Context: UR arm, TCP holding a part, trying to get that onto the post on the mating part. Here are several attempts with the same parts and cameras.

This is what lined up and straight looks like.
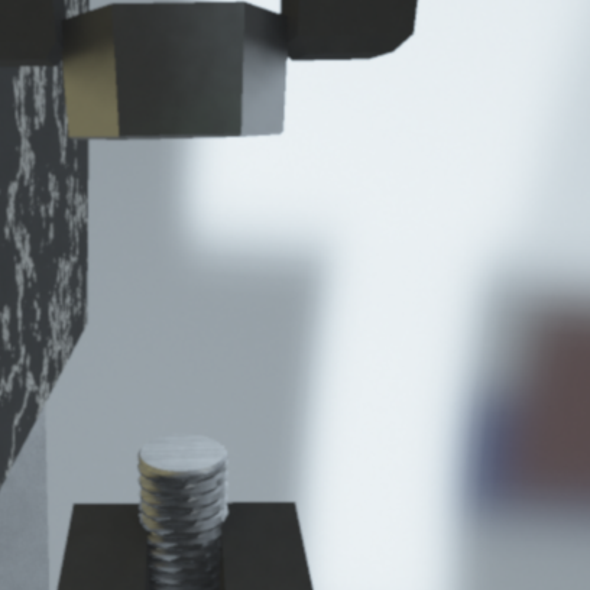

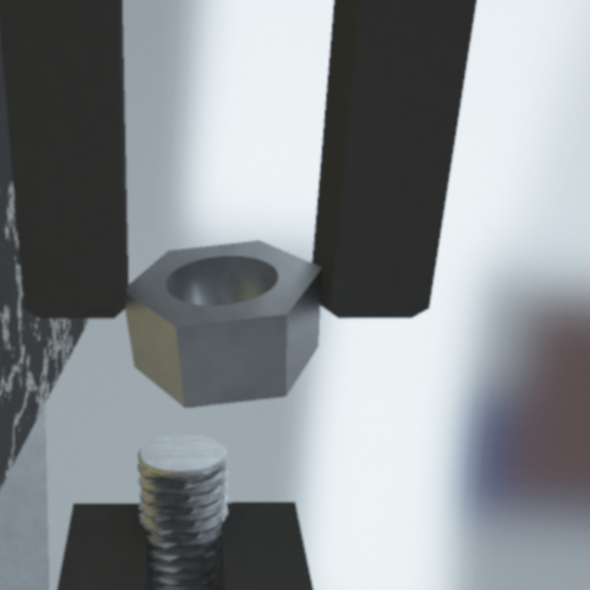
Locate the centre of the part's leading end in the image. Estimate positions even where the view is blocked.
(226, 359)

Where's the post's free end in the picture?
(182, 451)

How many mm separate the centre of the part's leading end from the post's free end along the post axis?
12.2 mm

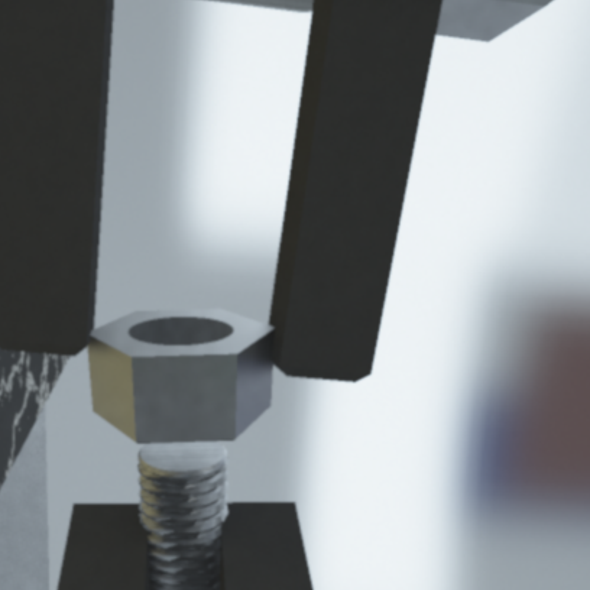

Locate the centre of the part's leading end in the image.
(182, 410)

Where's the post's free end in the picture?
(182, 451)

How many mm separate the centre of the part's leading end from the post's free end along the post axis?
5.7 mm

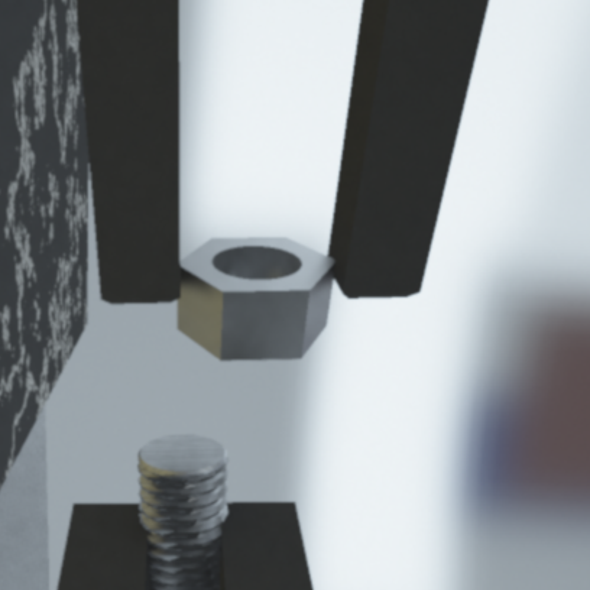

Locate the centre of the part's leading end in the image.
(252, 329)

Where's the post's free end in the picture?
(182, 451)

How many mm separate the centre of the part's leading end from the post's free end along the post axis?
10.2 mm

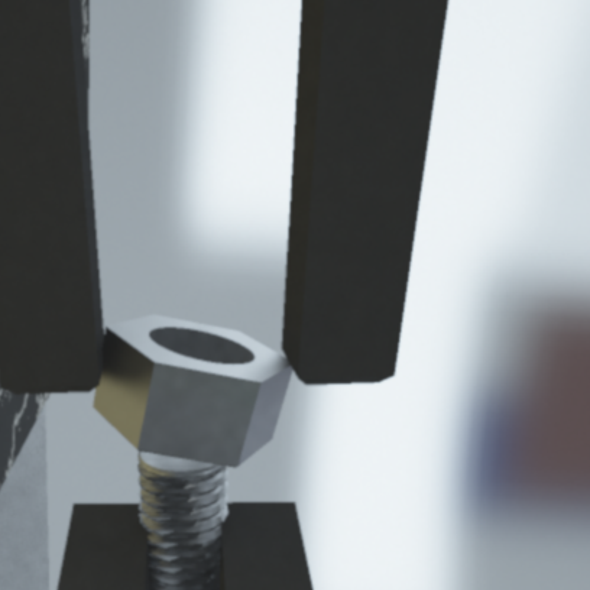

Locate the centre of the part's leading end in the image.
(183, 425)

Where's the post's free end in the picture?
(182, 451)

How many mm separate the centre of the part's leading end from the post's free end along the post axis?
5.0 mm

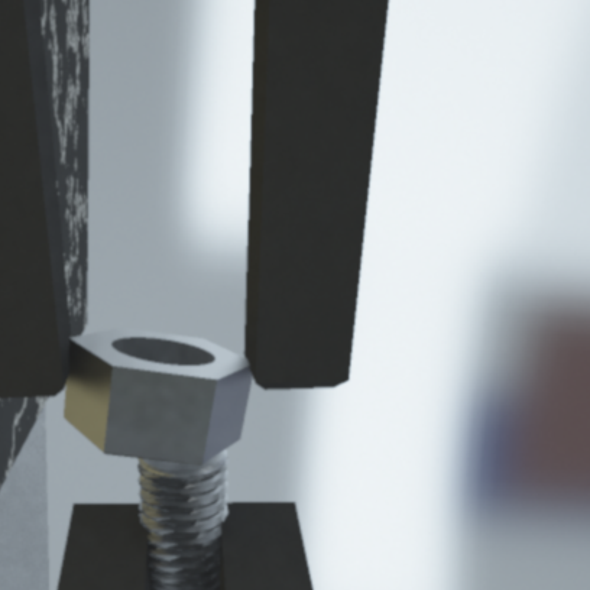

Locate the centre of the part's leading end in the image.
(152, 430)

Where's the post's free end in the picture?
(182, 451)

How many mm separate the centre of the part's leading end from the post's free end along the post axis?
3.5 mm

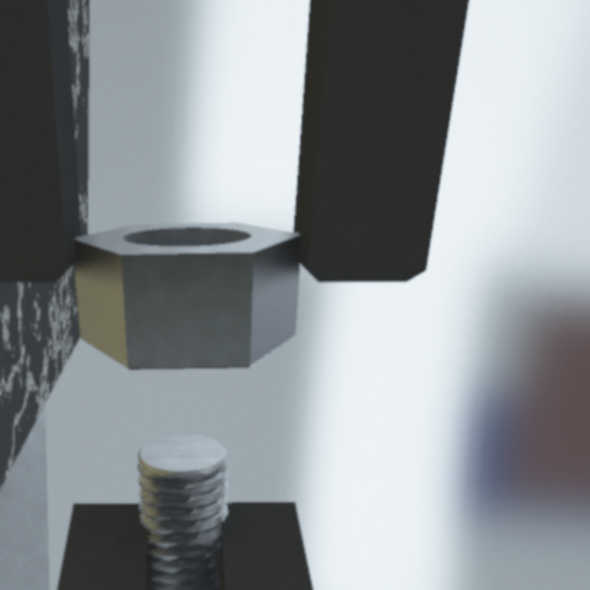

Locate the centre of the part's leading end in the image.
(188, 339)

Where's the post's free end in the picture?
(182, 451)

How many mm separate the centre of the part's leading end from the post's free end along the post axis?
17.5 mm

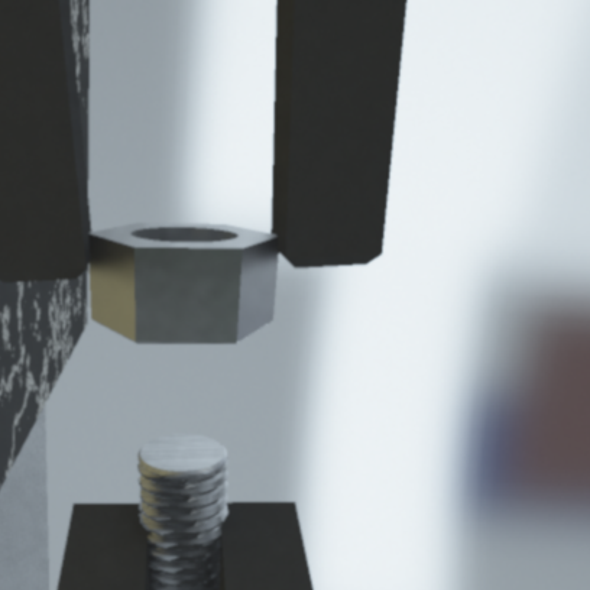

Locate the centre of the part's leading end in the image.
(182, 322)

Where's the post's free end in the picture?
(182, 451)

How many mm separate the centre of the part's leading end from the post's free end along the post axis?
15.9 mm
